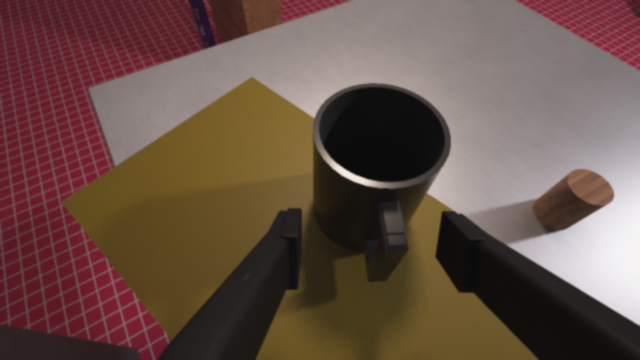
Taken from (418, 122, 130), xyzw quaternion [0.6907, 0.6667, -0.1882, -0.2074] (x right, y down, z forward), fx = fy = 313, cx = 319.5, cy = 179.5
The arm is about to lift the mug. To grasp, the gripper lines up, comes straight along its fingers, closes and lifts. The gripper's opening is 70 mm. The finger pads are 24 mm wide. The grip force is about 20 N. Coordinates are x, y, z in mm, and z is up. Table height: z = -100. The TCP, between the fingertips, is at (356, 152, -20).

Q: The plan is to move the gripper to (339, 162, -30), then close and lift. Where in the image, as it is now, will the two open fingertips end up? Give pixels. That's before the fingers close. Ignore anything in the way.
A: (318, 210) and (440, 212)

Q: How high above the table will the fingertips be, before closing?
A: 70 mm

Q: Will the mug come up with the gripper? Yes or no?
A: Yes

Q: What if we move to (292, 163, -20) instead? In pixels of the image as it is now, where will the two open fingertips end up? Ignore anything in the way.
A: (318, 135) and (429, 137)

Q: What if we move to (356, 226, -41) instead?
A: (430, 243) and (550, 245)
